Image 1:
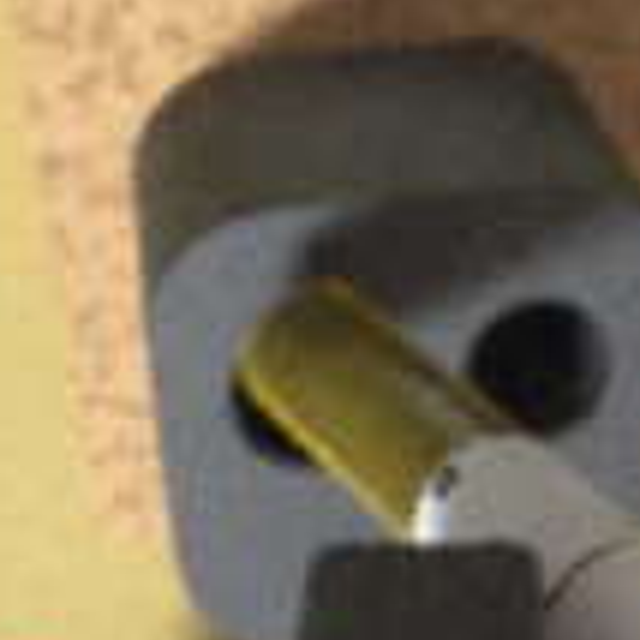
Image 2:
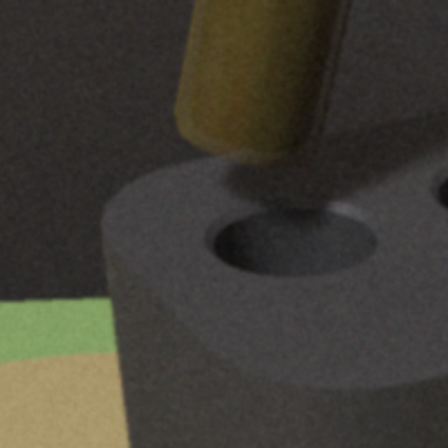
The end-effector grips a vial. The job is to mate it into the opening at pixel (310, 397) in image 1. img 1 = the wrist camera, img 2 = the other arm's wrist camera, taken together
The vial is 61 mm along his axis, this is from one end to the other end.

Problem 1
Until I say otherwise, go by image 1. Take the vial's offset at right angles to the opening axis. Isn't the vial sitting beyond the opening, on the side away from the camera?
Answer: No
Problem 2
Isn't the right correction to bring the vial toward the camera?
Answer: No
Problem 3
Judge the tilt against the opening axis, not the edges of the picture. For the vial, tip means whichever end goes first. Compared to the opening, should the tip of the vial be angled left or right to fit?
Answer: Right.
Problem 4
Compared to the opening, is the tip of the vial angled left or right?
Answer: Left.
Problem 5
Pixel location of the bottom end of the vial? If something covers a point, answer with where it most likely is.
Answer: [300, 339]
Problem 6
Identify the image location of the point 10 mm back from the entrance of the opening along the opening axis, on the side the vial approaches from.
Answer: [324, 457]
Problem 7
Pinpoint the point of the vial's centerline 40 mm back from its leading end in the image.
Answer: [572, 585]
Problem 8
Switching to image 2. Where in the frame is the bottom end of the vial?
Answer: [244, 143]
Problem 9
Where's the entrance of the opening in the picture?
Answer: [295, 236]
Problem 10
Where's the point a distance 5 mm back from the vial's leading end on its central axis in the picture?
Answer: [259, 72]
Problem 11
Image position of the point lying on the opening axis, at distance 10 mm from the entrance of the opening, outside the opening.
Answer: [285, 94]
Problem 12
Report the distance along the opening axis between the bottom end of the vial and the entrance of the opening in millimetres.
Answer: 4 mm
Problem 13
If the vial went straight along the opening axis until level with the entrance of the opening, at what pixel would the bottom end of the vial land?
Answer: [249, 201]
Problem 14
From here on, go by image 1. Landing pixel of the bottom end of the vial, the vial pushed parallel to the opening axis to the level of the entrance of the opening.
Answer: [295, 316]
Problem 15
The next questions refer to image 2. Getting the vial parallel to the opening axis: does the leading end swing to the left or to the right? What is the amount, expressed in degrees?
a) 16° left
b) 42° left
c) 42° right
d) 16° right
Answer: d
